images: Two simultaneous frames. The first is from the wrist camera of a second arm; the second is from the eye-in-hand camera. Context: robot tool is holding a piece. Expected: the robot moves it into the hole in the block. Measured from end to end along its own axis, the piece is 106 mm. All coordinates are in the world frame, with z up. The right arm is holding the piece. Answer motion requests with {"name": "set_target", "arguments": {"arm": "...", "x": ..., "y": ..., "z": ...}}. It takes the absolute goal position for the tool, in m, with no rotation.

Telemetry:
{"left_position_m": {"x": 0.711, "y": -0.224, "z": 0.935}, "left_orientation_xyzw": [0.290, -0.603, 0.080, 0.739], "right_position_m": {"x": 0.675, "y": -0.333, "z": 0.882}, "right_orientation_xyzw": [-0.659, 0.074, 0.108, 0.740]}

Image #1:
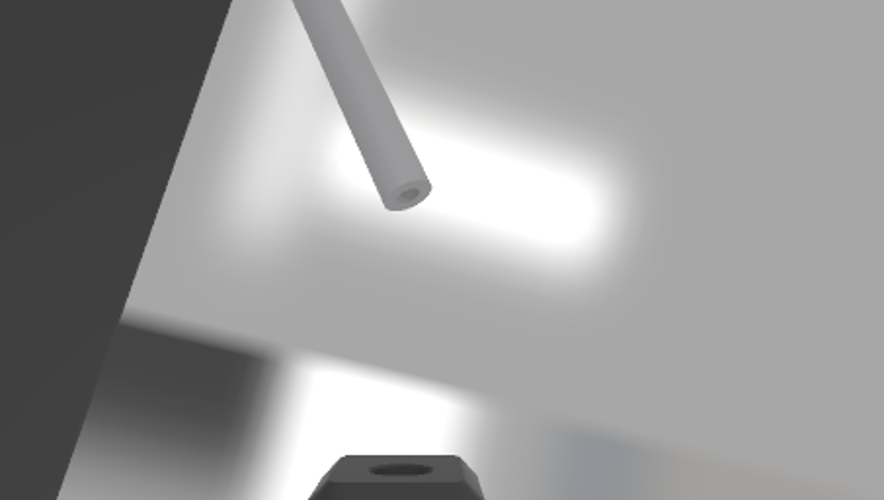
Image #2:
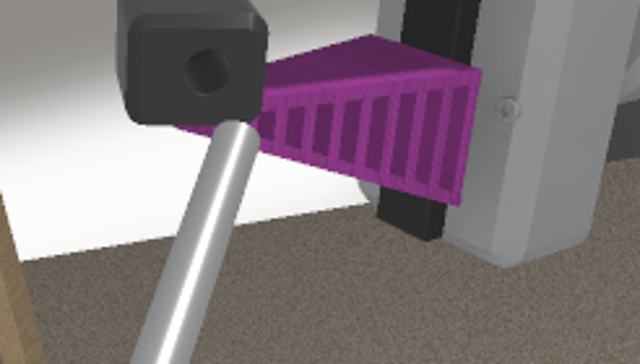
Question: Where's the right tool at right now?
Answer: {"x": 0.675, "y": -0.333, "z": 0.882}
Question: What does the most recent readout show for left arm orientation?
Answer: [0.290, -0.603, 0.080, 0.739]
